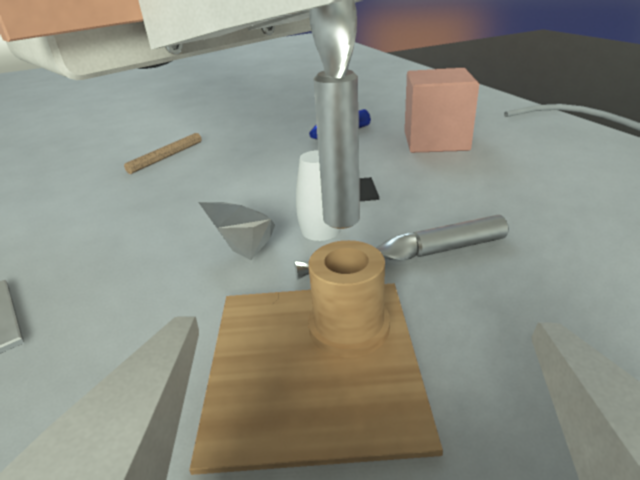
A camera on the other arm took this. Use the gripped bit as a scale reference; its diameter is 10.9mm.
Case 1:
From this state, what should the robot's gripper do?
It's lined up and straight, so slide it straight in.
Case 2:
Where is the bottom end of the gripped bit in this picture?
(341, 221)
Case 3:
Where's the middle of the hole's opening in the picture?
(346, 260)
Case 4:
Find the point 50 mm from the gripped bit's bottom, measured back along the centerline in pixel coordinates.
(334, 37)
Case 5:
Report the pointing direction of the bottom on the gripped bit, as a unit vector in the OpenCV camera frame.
[0.06, 0.84, 0.54]
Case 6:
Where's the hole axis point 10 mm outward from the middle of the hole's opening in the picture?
(345, 233)
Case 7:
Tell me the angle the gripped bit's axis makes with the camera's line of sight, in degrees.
59°
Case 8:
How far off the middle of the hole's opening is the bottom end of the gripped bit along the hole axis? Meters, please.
0.014 m
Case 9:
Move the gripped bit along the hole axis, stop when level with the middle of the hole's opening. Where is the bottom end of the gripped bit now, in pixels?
(343, 259)
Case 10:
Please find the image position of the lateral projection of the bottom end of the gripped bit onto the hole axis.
(344, 222)
